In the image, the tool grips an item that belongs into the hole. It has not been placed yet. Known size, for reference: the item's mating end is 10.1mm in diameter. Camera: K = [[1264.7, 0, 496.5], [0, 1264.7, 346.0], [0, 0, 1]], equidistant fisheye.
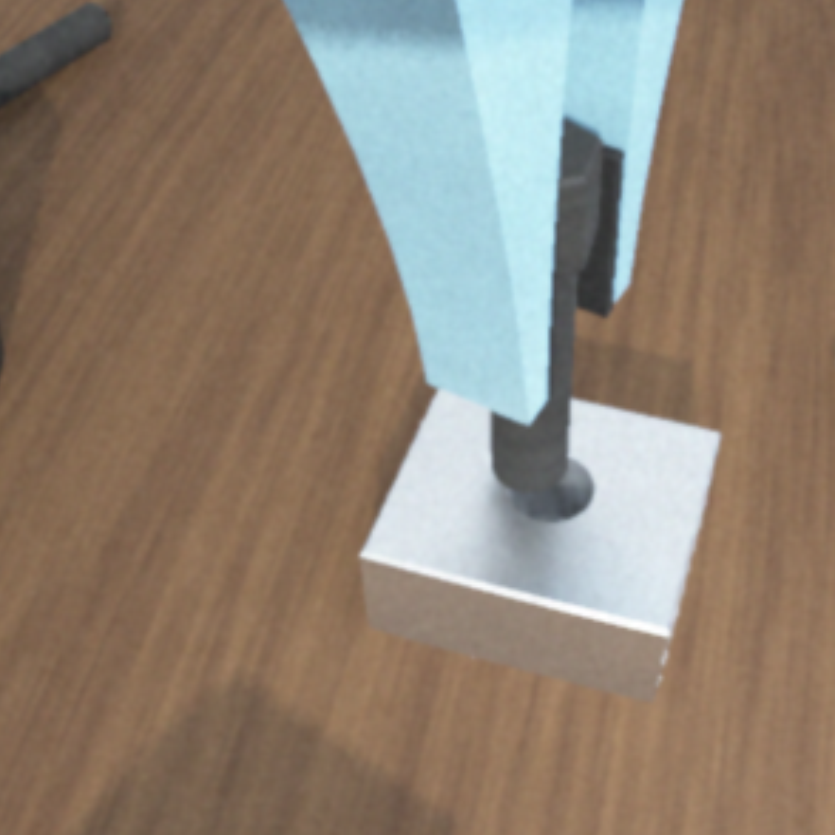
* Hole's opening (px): [550, 487]
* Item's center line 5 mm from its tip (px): [529, 445]
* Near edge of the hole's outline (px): [549, 522]
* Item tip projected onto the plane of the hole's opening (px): [529, 475]
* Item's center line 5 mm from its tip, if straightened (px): [530, 445]
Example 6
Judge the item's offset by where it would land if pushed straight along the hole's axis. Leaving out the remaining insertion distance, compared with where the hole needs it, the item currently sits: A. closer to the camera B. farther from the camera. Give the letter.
B
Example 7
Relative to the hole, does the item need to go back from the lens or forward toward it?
Forward toward the lens, 1.8 mm.
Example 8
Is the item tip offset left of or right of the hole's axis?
Left
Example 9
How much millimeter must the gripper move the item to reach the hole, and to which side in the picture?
2.9 mm to the right
